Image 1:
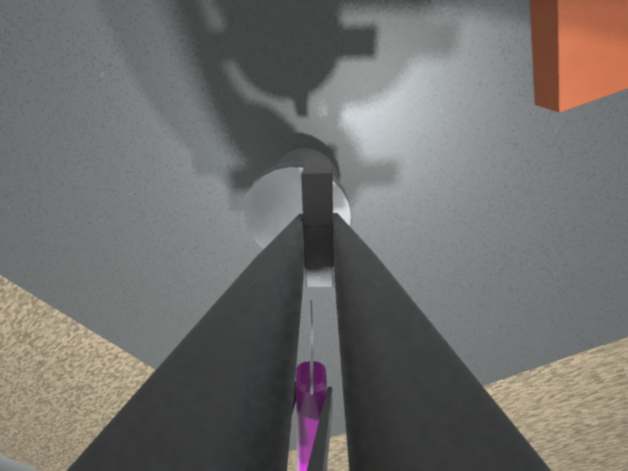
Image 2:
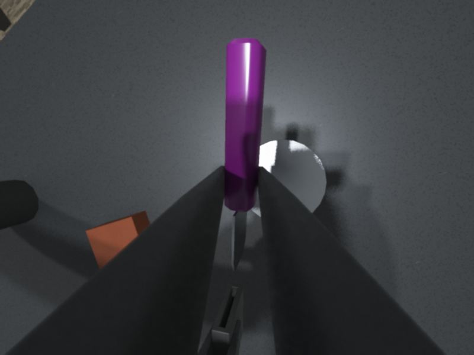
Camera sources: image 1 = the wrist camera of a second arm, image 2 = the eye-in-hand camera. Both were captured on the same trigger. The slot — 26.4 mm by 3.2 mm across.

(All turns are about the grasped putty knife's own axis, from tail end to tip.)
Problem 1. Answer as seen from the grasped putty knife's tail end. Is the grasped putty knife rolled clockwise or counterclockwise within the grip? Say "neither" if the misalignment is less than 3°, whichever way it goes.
Clockwise
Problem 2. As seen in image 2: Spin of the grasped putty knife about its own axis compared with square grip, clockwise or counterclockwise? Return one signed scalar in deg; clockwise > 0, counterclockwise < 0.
+14
